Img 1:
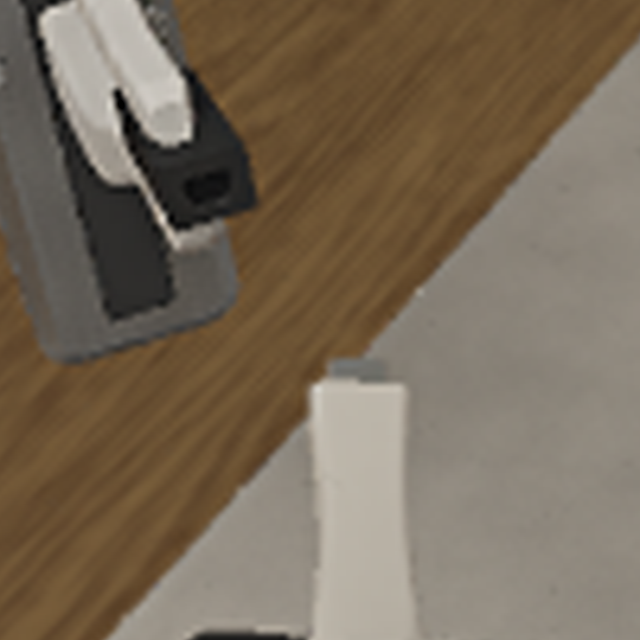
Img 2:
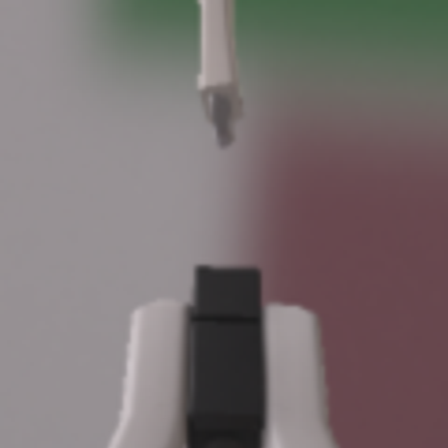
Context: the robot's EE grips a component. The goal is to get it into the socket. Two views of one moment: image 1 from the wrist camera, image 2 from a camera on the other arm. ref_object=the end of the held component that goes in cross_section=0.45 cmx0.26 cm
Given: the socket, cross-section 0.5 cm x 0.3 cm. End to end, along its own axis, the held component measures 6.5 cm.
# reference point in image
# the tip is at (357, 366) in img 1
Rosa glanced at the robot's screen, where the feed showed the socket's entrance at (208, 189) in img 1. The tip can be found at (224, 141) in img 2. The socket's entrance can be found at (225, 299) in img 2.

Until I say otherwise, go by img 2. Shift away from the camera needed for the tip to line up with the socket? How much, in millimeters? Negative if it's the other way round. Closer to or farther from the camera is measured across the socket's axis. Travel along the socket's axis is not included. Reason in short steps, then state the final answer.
Img 2: tip at (224, 141), socket at (225, 299)
Img 1: tip at (357, 366), socket at (208, 189)
Let g be the gap along the axis, d the offset away from img 2's camera, and s the offset to the right in img 2
s ≈ -0.3 mm
In img 2 it looks 22.2 mm out along the axis: 0.62 g - 0.78 d = 22.2
In img 1 it looks 2.8 mm across the axis (right is positive): 0.95 d - 0.32 s = 2.8
Solving: g = 39.4 mm, d = 2.8 mm
Final answer: -2.8

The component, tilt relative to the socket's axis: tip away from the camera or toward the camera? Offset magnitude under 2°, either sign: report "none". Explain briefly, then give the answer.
Tip at (224, 141)
20 mm back along its center line: (218, 45)
If it were straight, that would be at (224, 76)
The difference has a component of 32.7 px toward the camera
At about 5.79 px/mm, that's 32.7 / 5.79 = 5.6 mm
Its tail end leans asin(5.6 / 20) = 16° that way, so its tip points away from the camera
Final answer: Away

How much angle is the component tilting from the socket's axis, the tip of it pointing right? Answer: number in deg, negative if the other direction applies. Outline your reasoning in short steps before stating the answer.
Tip at (224, 141)
20 mm back along its center line: (218, 45)
If it were straight, that would be at (224, 76)
The difference has a component of 5.5 px left
At about 6.47 px/mm, that's 5.5 / 6.47 = 0.9 mm
Its tail end leans asin(0.9 / 20) = 3° that way, so its tip points right
Final answer: +3
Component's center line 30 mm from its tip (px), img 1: (364, 579)
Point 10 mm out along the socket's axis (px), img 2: (225, 247)
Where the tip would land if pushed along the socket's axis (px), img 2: (222, 319)
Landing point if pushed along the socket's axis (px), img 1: (236, 179)
